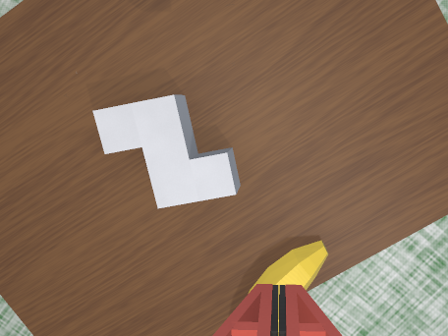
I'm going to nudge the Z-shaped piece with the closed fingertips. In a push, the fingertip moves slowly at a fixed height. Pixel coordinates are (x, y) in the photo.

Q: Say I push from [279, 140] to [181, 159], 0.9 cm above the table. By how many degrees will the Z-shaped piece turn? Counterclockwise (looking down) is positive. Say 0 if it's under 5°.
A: -26
